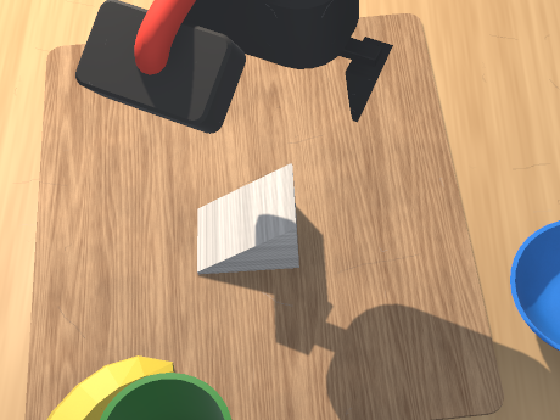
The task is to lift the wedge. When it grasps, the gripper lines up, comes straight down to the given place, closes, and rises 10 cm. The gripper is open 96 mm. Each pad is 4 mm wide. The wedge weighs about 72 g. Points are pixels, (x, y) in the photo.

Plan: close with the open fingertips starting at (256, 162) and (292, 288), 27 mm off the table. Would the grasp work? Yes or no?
Yes
